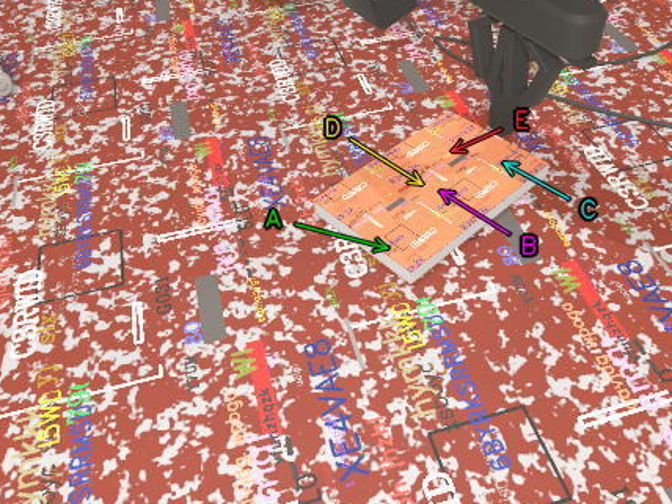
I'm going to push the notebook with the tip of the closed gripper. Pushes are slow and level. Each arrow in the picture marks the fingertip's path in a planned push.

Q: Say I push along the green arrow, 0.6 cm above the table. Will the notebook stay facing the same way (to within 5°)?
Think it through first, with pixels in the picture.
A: The push goes from (295, 224) to (387, 248).
In the picture, it goes mostly right.
The center of mass is at (432, 187).
The push's line passes below the center of mass.
Pushing right, below the center of mass, turns it counterclockwise.
Answer: No.
